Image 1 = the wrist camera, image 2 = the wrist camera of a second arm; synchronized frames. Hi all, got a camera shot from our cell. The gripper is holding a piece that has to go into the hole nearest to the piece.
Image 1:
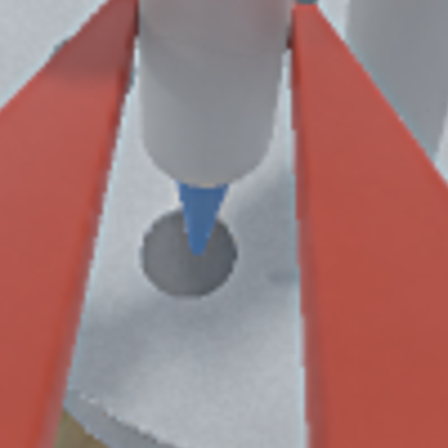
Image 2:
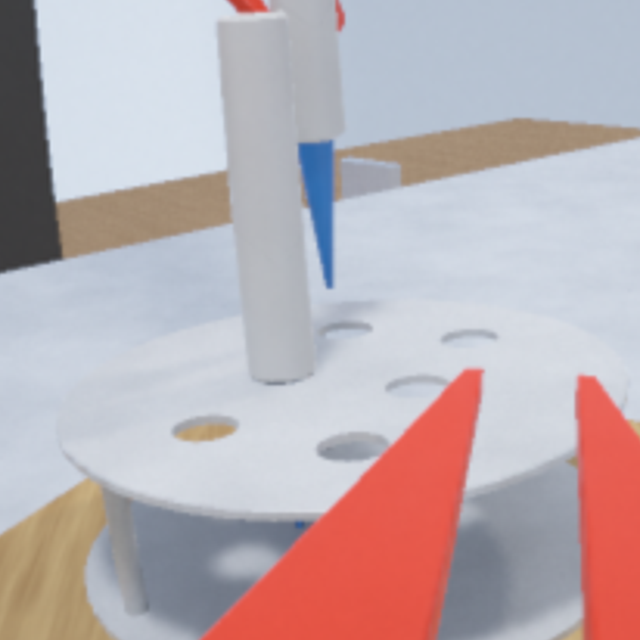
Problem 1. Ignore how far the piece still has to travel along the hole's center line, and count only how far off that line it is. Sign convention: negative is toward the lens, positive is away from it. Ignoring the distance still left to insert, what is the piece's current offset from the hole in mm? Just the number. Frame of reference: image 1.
-2.8
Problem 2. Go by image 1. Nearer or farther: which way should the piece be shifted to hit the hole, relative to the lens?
Farther
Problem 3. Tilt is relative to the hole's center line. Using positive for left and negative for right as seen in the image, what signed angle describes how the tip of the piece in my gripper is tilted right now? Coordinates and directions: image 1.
3.9°
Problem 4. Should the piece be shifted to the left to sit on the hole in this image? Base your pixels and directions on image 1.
Yes
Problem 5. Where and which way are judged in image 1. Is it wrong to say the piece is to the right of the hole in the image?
No
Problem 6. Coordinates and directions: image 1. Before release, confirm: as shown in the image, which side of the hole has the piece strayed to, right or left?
Right
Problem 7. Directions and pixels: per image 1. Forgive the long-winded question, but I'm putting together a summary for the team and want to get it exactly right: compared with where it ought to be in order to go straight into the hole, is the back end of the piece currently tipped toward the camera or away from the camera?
Away
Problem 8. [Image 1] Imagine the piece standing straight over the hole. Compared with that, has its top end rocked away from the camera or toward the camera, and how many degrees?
Away from the camera, 2.7 degrees.
